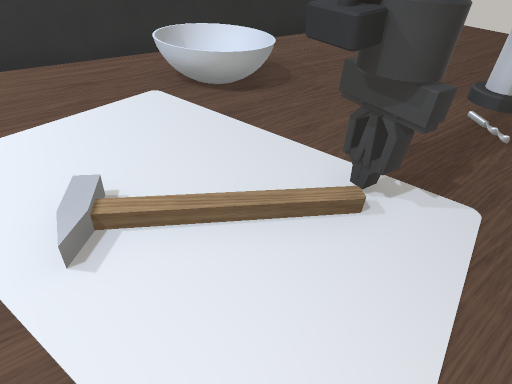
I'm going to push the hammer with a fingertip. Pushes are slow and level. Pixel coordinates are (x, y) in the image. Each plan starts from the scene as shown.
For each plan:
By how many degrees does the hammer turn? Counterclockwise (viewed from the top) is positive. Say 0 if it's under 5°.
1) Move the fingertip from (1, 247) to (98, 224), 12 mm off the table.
20
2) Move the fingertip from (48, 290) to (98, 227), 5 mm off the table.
0
